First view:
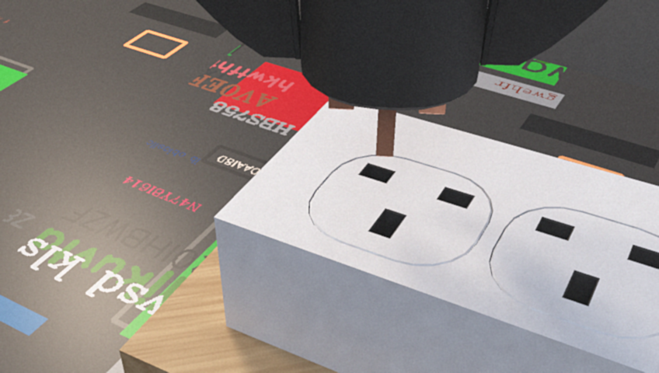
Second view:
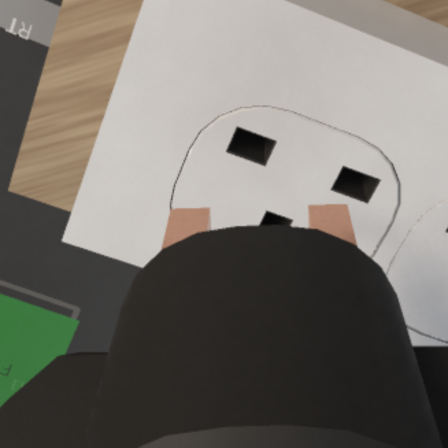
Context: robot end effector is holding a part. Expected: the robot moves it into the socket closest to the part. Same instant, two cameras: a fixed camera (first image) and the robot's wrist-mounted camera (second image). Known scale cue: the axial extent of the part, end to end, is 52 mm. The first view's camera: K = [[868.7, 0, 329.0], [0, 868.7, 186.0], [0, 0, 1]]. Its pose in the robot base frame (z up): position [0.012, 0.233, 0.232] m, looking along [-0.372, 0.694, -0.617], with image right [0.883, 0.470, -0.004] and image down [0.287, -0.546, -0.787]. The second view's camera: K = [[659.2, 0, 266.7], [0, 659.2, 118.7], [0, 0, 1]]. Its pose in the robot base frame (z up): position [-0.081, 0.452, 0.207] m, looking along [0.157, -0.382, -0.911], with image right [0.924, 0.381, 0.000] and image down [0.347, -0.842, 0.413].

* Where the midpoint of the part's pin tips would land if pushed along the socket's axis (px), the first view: x=382, y=200
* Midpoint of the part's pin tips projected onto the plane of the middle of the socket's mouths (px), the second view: x=261, y=197
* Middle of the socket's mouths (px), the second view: x=284, y=205

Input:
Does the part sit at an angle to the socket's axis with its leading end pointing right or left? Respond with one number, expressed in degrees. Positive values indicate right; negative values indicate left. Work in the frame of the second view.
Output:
-0.8

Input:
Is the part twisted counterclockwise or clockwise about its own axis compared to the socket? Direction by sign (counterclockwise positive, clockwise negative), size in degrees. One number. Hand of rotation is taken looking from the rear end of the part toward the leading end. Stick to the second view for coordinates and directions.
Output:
+23.8

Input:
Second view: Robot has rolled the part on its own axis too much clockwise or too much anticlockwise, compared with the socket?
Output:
anticlockwise
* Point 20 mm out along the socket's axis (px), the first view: x=404, y=140
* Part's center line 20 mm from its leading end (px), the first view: x=390, y=54
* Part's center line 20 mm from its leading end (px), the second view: x=261, y=349
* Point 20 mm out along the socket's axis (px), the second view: x=287, y=267
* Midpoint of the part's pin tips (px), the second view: x=260, y=263

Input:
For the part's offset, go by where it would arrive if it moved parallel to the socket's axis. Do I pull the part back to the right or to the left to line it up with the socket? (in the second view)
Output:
right

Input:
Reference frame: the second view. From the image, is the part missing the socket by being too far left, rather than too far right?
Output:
Yes
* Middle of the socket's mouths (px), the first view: x=400, y=205
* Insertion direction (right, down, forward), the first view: [0.00, 0.79, 0.62]
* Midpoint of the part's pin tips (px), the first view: x=385, y=129

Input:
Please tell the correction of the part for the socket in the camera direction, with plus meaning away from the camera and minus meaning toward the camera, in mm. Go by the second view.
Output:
+1.8 mm

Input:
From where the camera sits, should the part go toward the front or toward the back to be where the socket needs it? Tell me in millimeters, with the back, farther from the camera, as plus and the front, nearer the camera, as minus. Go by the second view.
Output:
+1.8 mm
